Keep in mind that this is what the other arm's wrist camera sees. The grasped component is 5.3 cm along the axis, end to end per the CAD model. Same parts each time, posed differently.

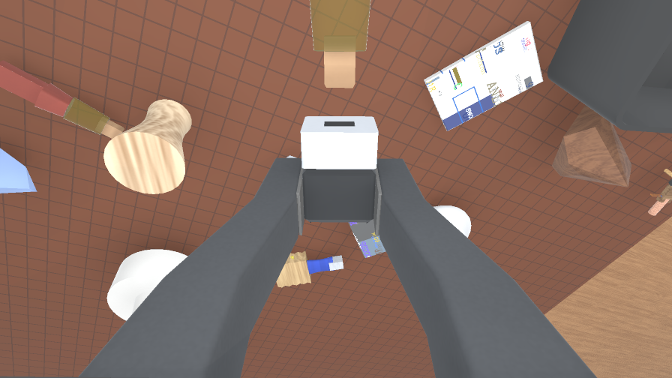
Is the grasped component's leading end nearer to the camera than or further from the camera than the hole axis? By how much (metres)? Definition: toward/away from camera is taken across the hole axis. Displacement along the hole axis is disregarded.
0.000 m

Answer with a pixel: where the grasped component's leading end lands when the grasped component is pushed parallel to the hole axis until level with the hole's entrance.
(339, 123)

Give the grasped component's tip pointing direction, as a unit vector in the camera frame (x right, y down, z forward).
[0.00, 0.90, 0.43]

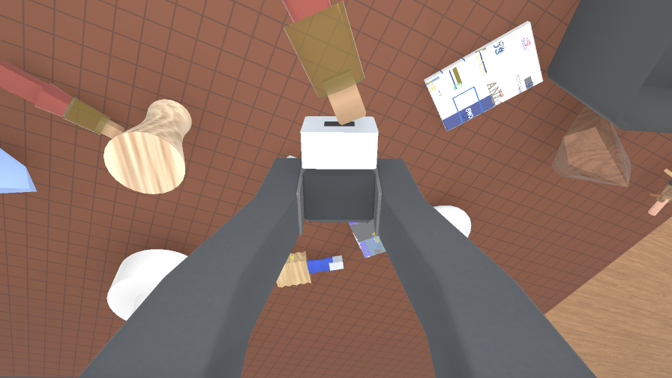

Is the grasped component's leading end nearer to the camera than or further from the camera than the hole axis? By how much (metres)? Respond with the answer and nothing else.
0.000 m

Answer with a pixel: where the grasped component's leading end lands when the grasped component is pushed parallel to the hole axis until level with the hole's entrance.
(353, 124)

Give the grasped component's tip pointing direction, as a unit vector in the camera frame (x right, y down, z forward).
[0.37, 0.83, 0.42]

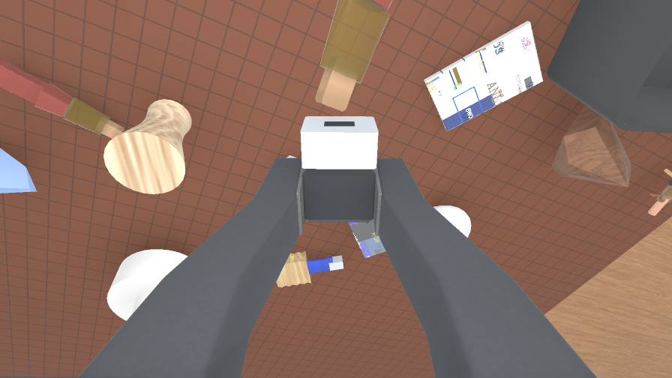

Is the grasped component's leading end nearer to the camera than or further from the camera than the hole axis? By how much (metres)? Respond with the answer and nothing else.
Further, 0.001 m

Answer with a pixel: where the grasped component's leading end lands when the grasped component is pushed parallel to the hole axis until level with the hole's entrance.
(329, 123)

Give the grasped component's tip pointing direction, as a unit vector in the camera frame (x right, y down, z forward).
[-0.35, 0.92, 0.19]

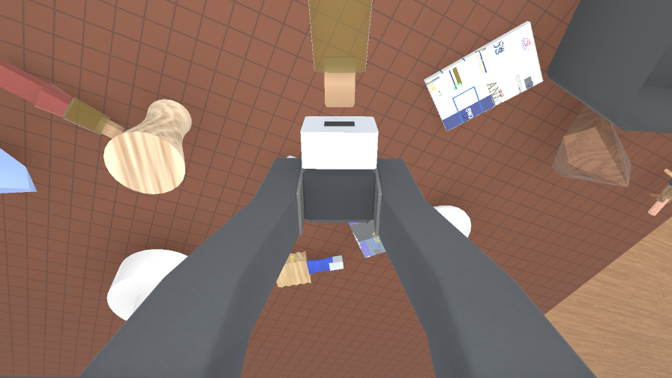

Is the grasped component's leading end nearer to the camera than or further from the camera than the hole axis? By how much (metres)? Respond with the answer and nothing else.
0.000 m

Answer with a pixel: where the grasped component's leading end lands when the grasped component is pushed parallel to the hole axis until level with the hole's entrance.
(339, 124)

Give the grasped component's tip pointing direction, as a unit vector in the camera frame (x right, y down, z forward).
[0.00, 0.90, 0.43]

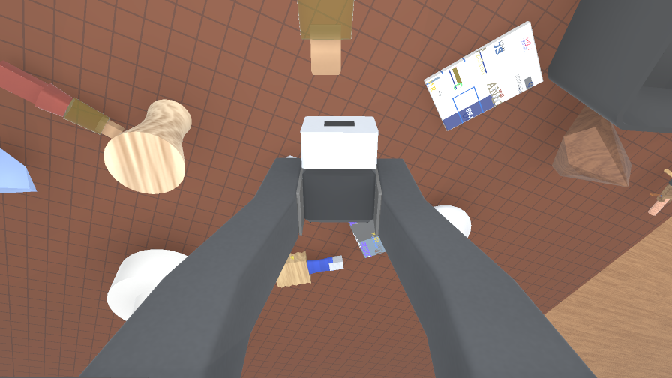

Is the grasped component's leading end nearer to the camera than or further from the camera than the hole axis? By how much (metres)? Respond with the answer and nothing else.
Further, 0.005 m

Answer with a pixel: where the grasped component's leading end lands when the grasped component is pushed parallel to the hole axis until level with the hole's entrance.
(326, 118)

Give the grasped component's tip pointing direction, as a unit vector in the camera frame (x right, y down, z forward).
[0.00, 0.90, 0.43]

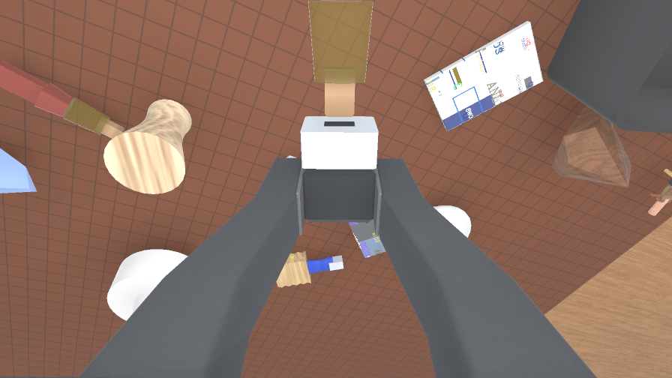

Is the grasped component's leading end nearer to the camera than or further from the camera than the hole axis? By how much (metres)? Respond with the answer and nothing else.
0.000 m

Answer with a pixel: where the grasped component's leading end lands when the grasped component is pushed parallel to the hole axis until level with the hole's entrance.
(339, 123)

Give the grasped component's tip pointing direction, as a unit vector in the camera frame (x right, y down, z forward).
[-0.01, 0.90, 0.43]

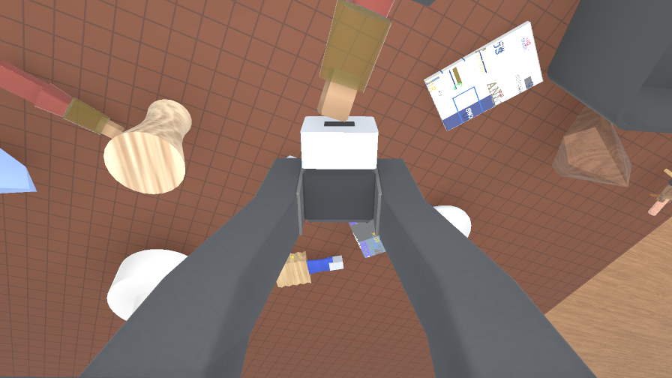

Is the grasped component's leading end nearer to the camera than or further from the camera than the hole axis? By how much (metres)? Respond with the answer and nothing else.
0.000 m

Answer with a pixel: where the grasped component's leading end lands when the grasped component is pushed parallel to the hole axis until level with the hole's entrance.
(331, 123)

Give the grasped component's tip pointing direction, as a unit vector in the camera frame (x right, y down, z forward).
[-0.31, 0.91, 0.26]

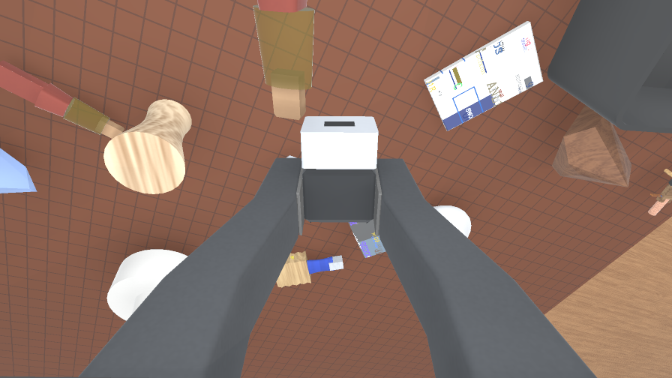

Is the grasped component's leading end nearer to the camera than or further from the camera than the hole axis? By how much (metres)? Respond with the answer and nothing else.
Further, 0.004 m

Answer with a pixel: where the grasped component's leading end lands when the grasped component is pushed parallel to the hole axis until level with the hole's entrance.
(290, 120)

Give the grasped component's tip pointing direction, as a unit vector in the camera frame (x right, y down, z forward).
[-0.01, 0.81, 0.59]
